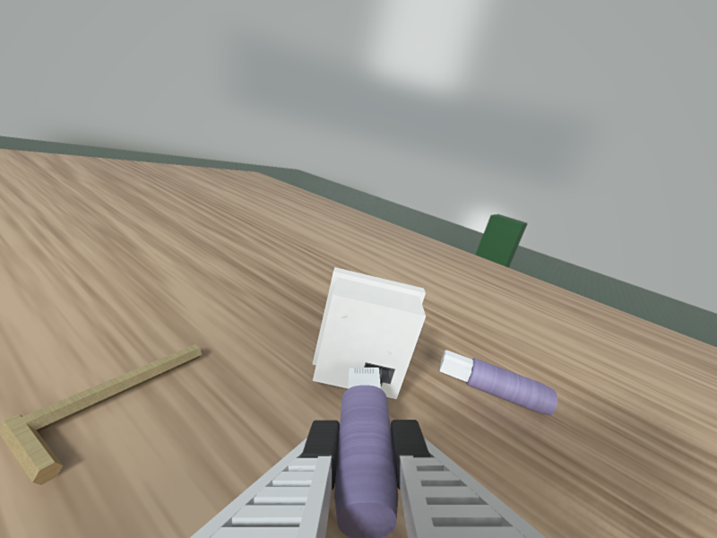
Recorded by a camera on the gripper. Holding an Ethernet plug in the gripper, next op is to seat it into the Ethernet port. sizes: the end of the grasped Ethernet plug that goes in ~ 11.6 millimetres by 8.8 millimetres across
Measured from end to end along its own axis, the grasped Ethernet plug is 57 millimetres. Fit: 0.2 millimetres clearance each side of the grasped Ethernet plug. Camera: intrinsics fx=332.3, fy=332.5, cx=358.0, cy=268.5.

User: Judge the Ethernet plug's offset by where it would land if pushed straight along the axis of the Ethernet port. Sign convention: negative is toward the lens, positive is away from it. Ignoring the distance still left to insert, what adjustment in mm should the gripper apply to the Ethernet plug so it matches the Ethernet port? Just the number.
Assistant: 5.8
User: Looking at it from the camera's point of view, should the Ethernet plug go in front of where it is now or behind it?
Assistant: behind
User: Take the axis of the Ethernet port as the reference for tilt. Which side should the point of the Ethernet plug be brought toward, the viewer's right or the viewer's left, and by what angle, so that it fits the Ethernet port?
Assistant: The viewer's right, 2°
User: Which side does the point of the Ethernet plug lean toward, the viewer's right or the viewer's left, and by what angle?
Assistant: The viewer's left, 2°
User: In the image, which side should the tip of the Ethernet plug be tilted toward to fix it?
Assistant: Right
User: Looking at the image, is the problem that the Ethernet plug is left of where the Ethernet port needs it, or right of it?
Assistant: It's left of it.
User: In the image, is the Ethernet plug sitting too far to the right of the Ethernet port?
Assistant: No
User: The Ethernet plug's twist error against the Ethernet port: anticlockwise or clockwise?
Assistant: The twist error is anticlockwise.
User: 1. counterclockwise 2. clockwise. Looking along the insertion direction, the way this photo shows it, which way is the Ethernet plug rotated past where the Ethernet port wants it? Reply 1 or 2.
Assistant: 1
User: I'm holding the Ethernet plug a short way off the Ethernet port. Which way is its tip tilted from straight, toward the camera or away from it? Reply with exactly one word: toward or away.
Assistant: away
